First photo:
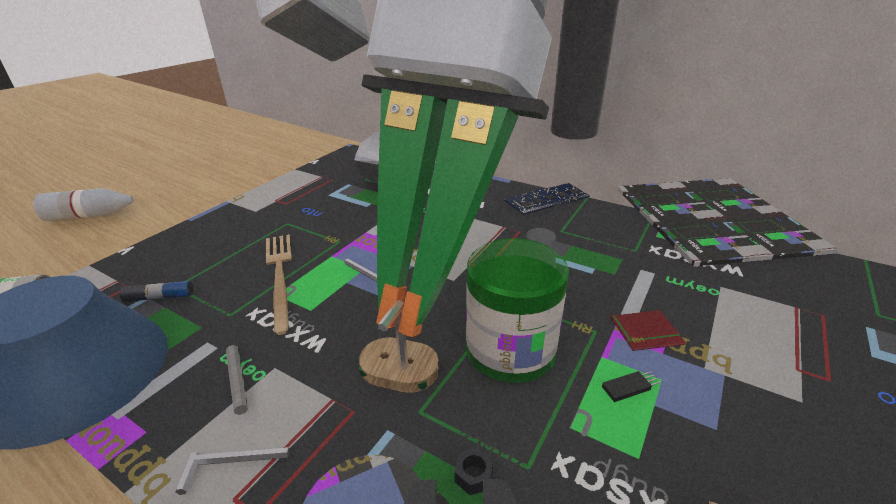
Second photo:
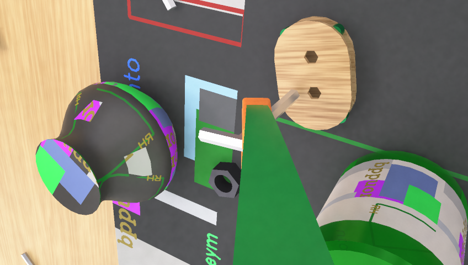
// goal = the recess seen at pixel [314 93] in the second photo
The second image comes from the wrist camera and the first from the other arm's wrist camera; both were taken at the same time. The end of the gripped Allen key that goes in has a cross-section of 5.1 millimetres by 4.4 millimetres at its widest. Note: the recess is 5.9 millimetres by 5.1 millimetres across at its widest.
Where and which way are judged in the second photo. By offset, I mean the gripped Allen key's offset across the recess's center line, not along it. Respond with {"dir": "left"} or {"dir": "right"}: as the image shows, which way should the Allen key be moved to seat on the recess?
{"dir": "right"}

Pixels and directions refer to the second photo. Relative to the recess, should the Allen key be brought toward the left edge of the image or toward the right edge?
It should be brought toward the right edge.

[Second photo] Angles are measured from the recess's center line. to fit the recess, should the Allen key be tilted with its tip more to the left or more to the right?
left

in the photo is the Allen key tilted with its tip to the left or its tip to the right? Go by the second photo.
right
